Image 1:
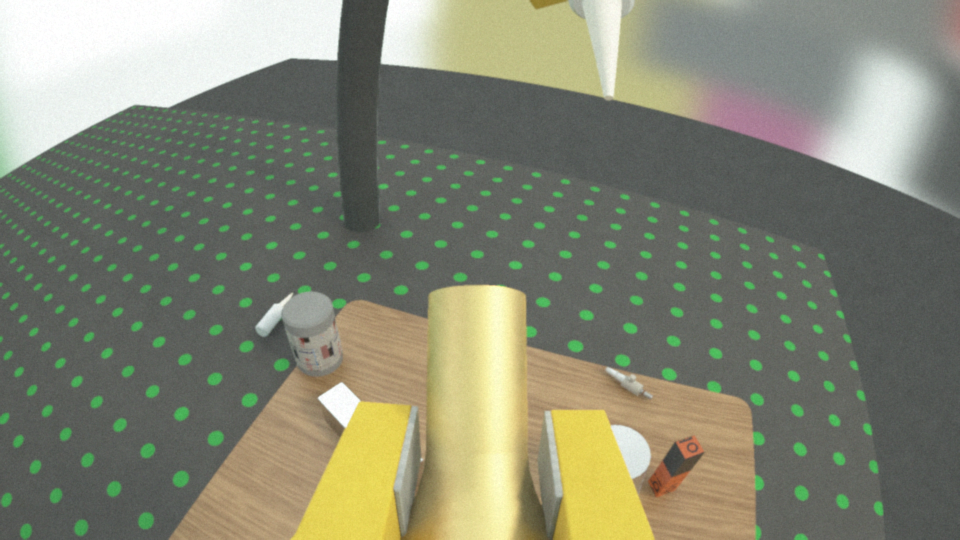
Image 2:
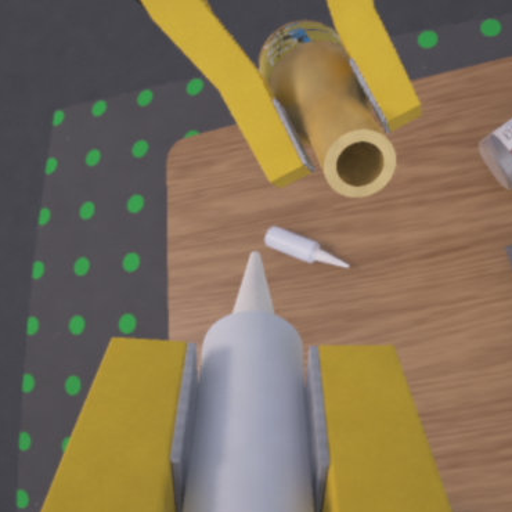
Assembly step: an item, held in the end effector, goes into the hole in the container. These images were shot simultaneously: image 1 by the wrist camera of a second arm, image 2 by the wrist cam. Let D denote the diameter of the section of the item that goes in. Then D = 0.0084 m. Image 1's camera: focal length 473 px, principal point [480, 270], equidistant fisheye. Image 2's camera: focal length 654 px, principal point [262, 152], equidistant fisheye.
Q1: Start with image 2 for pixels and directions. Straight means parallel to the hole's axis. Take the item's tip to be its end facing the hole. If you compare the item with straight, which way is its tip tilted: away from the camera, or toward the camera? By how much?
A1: Away from the camera, 2 degrees
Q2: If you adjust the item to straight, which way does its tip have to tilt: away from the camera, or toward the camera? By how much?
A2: Toward the camera, 2 degrees
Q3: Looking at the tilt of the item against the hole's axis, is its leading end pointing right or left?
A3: right
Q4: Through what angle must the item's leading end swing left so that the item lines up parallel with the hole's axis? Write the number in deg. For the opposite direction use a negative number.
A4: 5
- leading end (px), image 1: [608, 97]
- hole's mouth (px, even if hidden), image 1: [477, 297]
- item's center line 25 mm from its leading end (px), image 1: [602, 4]
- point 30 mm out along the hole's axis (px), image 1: [477, 147]
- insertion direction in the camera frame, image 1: [0.00, 0.96, -0.28]
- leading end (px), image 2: [255, 255]
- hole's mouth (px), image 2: [360, 164]
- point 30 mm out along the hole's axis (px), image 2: [396, 229]
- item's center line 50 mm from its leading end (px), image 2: [249, 480]
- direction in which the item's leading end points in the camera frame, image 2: [0.00, -0.38, 0.92]
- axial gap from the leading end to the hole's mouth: 34.4 mm
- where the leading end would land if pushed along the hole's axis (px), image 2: [242, 173]
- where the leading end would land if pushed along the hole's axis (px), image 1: [631, 279]
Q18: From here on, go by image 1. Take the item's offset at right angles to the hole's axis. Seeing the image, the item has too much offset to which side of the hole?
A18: The right
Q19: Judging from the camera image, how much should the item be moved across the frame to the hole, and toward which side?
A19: 25.5 mm toward the left
